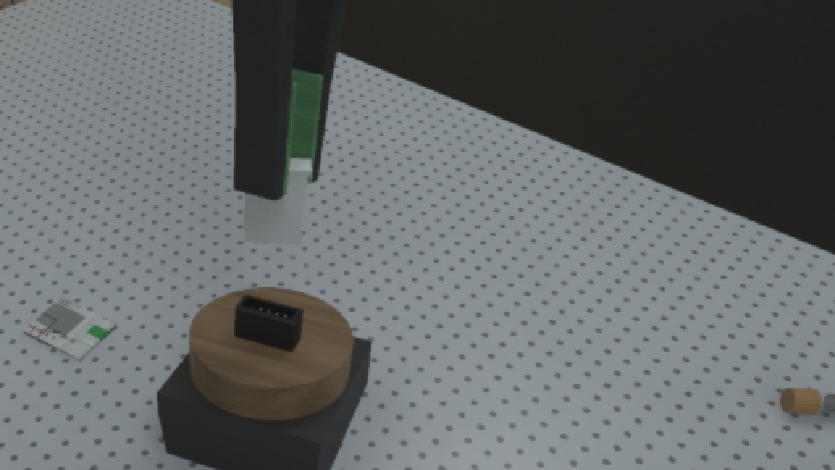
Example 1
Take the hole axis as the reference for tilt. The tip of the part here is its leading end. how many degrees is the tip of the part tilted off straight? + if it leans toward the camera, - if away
-10°

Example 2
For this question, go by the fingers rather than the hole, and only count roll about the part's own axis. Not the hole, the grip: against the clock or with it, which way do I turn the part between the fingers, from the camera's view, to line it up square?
with

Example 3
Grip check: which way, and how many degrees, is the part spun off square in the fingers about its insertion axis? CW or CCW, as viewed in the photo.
CCW 33°

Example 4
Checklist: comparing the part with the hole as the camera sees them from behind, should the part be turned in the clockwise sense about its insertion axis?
Yes

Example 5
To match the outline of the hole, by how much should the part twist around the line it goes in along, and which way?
Clockwise, 22°.
